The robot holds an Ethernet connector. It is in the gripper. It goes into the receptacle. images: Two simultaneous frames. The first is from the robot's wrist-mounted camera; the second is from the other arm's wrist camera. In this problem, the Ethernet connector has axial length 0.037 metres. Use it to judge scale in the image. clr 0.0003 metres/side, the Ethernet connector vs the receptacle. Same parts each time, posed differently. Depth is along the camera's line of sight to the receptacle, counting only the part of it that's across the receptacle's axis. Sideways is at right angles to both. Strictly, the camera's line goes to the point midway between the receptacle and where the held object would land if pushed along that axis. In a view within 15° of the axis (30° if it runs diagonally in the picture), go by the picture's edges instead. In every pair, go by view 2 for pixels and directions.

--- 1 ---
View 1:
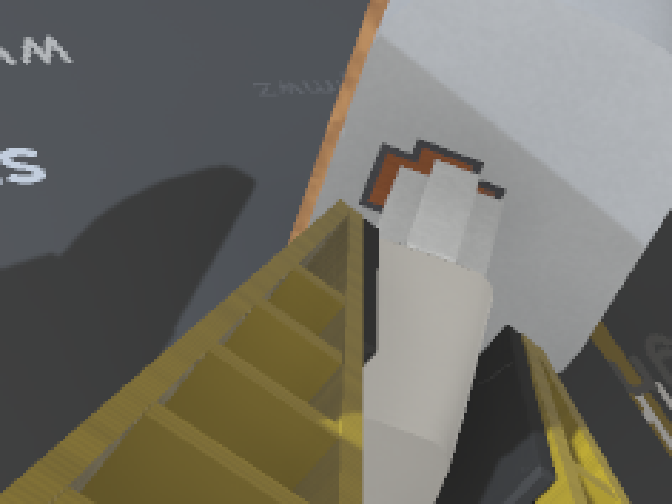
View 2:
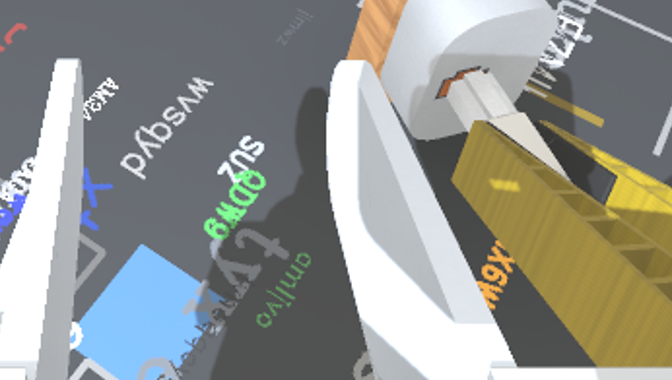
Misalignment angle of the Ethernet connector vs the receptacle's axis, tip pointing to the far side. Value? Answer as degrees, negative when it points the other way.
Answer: 3.0

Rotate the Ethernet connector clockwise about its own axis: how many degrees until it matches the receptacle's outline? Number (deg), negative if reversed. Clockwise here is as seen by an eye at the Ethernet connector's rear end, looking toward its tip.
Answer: 3.5

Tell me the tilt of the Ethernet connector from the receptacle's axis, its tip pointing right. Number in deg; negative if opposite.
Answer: 0.8

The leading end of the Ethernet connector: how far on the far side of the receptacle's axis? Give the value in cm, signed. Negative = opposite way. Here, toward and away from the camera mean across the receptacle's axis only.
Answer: 0.1

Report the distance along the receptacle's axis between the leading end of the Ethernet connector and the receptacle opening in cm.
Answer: 0.0 cm

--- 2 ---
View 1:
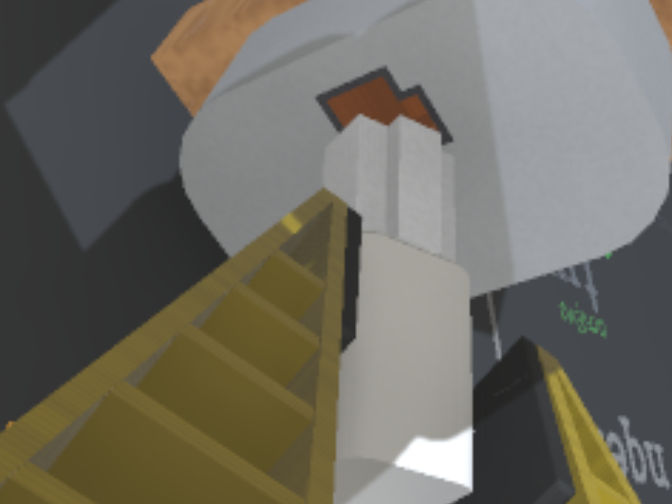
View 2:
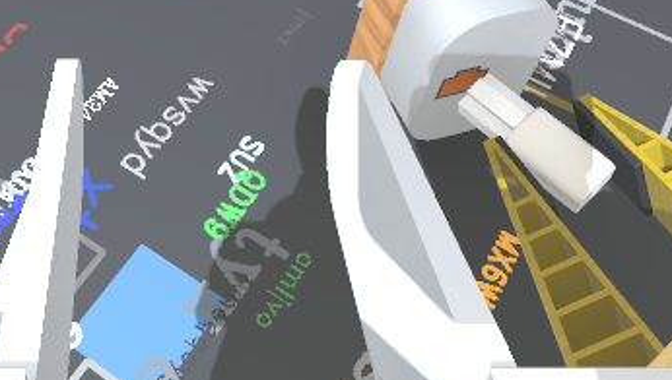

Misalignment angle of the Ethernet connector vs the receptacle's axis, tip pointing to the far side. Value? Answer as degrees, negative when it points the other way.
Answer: -12.1

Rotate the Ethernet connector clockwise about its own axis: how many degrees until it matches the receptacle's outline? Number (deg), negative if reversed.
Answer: 22.4

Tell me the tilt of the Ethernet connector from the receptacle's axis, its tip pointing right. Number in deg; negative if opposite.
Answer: -17.9

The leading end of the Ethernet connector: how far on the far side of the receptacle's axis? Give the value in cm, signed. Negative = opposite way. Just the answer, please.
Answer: -0.2

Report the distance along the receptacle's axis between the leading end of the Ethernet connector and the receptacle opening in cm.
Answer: 0.4 cm

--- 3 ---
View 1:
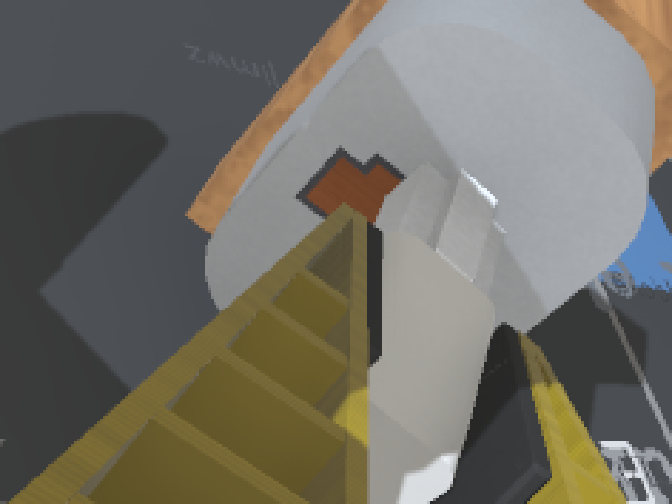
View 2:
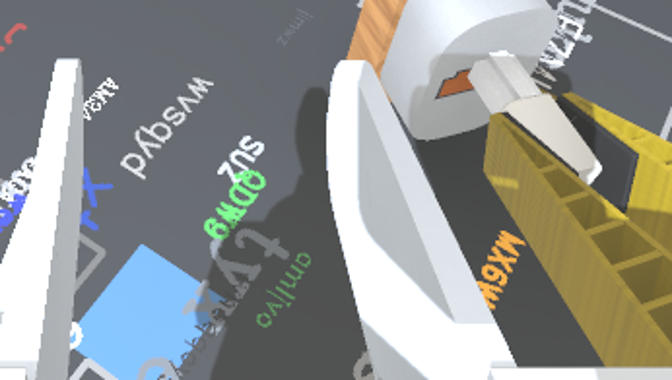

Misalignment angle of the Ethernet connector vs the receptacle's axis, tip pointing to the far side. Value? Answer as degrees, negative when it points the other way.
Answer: 0.0

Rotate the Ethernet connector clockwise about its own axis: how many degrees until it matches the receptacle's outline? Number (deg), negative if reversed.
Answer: -3.6

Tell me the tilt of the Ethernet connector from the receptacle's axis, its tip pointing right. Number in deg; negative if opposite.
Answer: 0.0

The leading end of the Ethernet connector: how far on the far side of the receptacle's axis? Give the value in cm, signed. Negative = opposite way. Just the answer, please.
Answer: -0.2

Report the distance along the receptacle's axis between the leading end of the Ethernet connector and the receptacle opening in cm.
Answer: 0.0 cm

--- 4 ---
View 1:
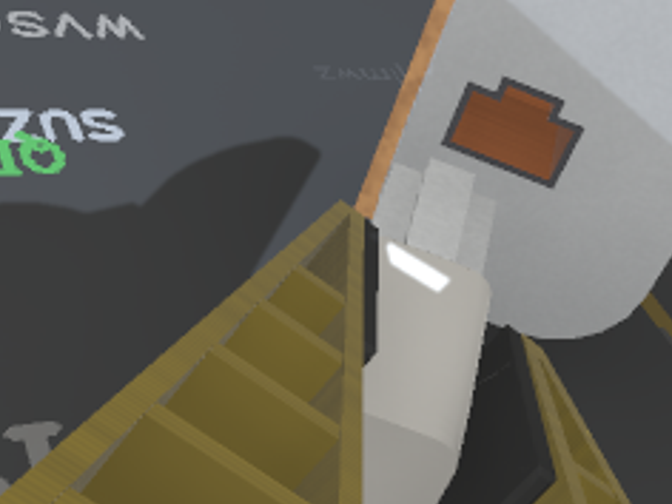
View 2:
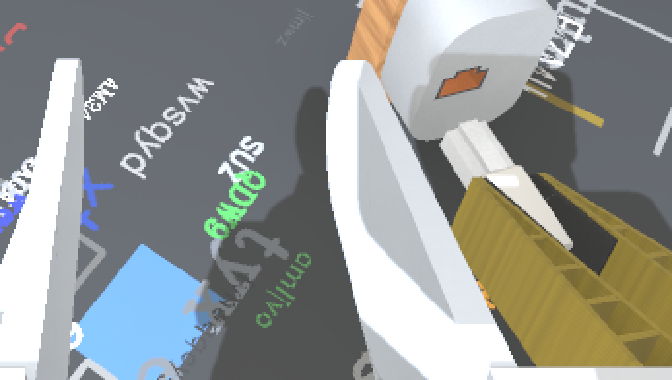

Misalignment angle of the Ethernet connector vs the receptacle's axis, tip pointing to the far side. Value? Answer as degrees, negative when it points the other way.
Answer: -1.5

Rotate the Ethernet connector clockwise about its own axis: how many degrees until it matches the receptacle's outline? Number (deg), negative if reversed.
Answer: 0.2

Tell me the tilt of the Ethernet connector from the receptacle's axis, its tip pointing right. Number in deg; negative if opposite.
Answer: -0.4

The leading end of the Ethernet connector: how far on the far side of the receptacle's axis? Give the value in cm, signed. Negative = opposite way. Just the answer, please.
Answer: 0.1

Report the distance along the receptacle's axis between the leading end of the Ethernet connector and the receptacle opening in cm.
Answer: 1.2 cm

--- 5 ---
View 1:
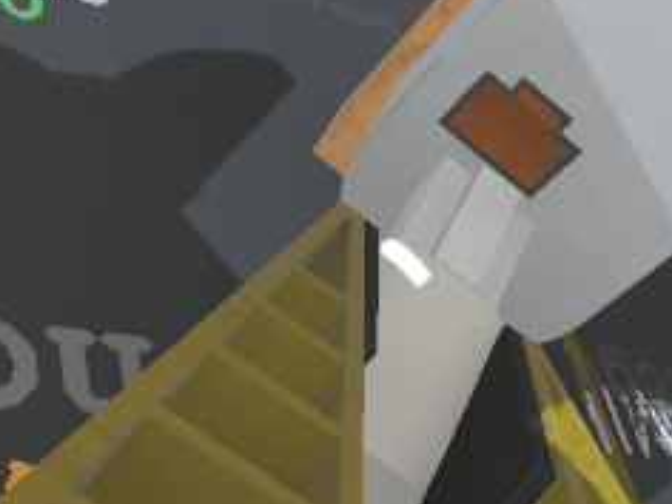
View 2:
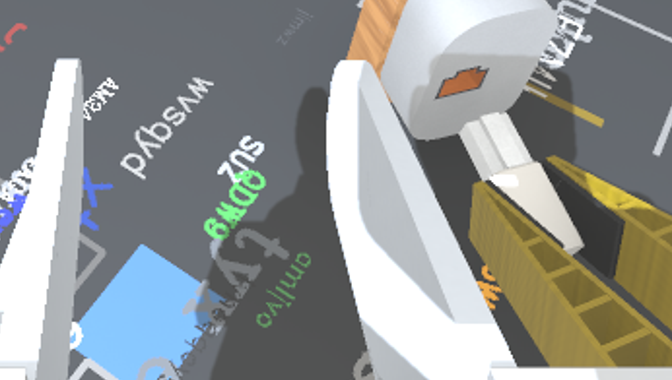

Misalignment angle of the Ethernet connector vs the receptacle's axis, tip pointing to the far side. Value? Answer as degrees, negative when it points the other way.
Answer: -7.1

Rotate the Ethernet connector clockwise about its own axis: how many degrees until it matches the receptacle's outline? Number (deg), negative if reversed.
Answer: 3.0

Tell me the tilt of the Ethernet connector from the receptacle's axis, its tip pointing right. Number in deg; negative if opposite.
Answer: 5.5

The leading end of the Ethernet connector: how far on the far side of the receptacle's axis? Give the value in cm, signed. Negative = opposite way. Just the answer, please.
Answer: 0.2

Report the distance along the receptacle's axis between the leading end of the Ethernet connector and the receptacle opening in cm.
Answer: 1.1 cm

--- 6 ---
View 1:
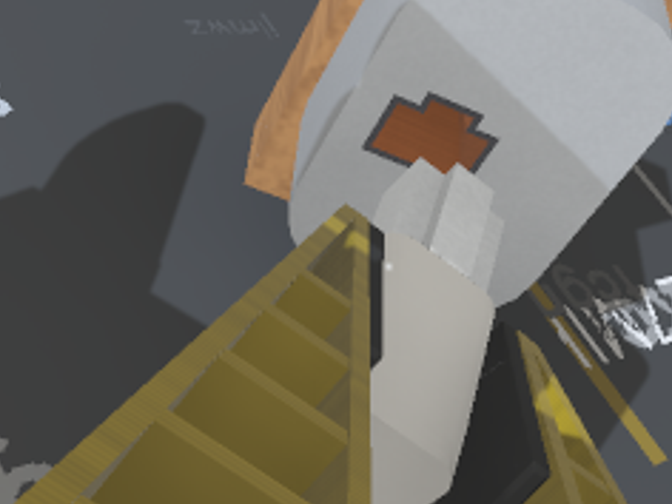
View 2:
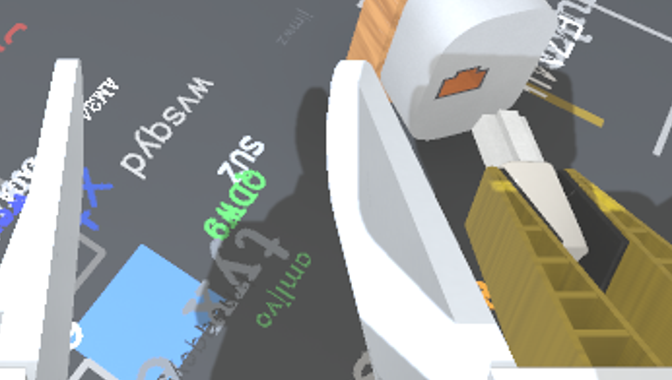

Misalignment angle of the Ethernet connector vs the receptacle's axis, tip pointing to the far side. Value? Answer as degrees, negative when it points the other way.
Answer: 6.8

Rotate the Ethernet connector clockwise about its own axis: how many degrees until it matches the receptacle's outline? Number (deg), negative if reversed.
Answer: -9.3

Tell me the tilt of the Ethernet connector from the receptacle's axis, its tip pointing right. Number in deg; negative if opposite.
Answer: 10.2

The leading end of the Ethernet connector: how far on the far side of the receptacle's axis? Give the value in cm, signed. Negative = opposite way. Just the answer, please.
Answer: -0.4

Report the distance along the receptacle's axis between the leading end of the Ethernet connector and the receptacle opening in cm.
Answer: 1.6 cm
